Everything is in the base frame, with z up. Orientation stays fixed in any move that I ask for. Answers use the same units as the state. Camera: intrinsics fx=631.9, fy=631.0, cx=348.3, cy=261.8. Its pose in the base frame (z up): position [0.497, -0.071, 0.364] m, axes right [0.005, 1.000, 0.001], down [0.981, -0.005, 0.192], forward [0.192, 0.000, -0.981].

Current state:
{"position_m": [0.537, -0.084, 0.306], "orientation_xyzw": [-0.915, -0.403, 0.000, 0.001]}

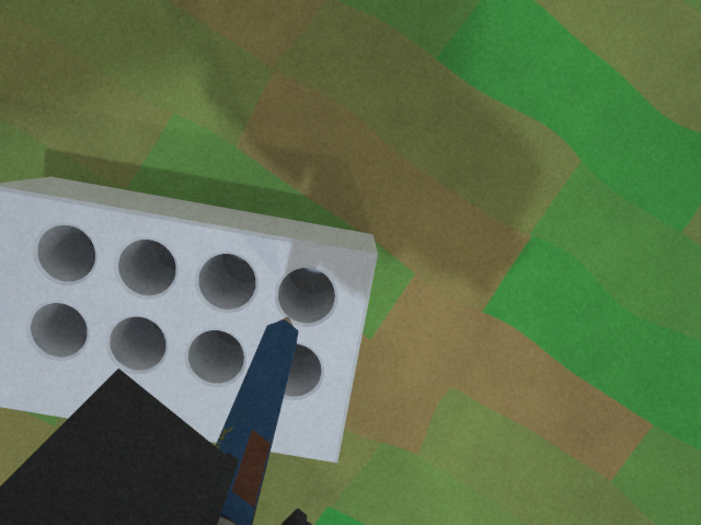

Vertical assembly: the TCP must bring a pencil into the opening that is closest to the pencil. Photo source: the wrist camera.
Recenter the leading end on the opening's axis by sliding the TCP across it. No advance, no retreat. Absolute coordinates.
[0.535, -0.080, 0.306]
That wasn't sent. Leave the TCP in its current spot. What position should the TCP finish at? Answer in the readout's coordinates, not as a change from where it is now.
[0.537, -0.084, 0.306]
